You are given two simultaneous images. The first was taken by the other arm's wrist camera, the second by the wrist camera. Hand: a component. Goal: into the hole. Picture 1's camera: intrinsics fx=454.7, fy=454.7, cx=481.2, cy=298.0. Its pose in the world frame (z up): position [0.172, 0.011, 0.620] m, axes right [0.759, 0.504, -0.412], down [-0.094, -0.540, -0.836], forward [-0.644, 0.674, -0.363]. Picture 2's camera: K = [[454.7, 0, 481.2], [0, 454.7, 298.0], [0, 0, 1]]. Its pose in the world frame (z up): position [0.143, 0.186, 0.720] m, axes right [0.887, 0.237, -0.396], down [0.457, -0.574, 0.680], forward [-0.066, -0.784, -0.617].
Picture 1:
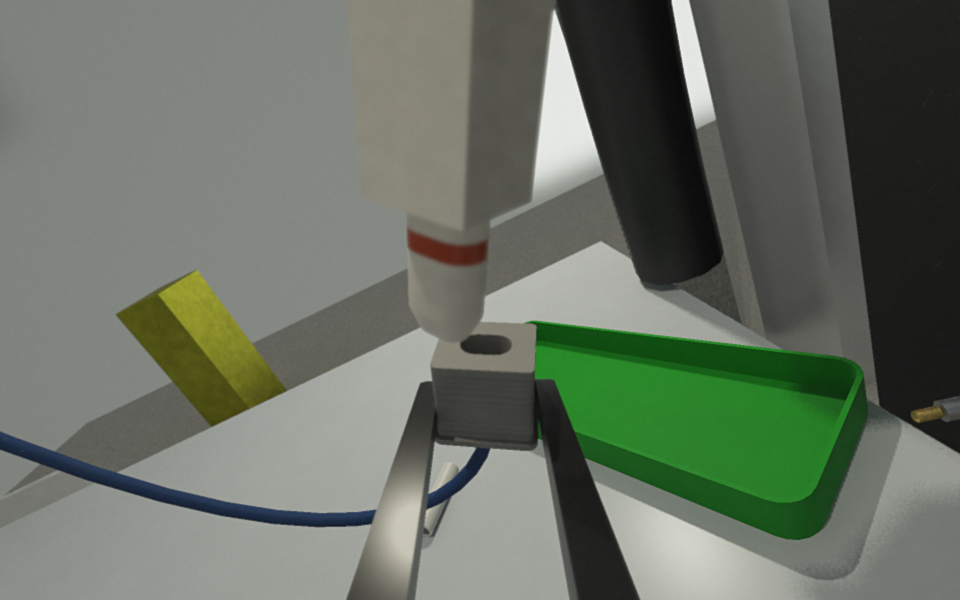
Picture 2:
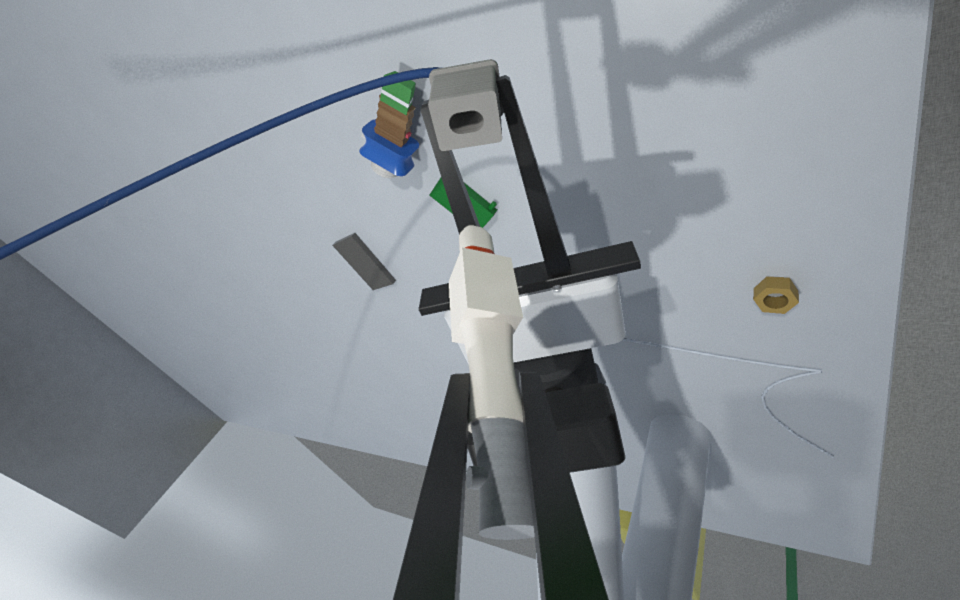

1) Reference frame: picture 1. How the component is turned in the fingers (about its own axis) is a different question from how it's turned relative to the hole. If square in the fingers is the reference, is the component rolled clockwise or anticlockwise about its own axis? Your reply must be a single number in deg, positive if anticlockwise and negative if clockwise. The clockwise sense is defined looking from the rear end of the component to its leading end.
-21
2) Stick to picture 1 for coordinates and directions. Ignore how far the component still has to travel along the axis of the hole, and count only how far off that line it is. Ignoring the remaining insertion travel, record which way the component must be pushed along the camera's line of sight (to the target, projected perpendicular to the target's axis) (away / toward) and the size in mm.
Away, 31.3 mm
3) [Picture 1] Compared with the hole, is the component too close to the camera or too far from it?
Too close
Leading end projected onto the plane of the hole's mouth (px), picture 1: (455, 439)
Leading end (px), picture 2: (474, 232)
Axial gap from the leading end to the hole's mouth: 27.3 mm
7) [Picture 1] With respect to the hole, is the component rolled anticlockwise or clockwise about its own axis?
Clockwise
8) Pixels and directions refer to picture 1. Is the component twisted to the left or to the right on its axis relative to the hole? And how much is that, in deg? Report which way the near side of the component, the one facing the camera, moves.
Left, 29°
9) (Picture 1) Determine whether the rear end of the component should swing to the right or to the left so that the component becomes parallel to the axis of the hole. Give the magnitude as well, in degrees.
Left, 6°
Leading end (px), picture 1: (445, 328)
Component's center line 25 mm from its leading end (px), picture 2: (480, 273)
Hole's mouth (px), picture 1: (485, 344)
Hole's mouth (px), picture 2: (466, 122)
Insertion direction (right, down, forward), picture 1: [0.04, 0.86, 0.51]
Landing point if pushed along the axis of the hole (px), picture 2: (475, 192)
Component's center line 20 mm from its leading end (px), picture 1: (447, 217)
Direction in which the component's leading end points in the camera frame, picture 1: [-0.06, 0.87, 0.50]
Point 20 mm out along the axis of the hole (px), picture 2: (465, 149)
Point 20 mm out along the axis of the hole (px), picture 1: (483, 277)
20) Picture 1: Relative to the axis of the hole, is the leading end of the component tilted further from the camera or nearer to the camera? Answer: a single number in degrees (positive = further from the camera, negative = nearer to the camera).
-1
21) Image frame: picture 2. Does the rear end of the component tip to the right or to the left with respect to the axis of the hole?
Right
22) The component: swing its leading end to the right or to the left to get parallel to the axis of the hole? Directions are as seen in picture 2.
Right
